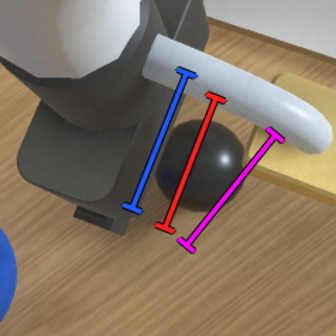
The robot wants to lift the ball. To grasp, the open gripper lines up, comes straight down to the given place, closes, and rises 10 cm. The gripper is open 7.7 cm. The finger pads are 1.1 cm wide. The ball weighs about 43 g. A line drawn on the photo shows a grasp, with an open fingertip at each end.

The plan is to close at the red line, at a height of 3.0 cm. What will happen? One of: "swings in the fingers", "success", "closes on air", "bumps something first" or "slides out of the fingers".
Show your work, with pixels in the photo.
Open fingertips: [164, 228] and [215, 97]
Way in: clear.
The fingers overlap it by 2.1 cm from their tips.
Width at the pads: 4.9 cm
Once gripped, the pads press on it about 10° from head-on.
Weight: about 43 g
Center of mass: [200, 165], 0.5 cm horizontally from the middle of where it's gripped
The pads can hold that.
Answer: success
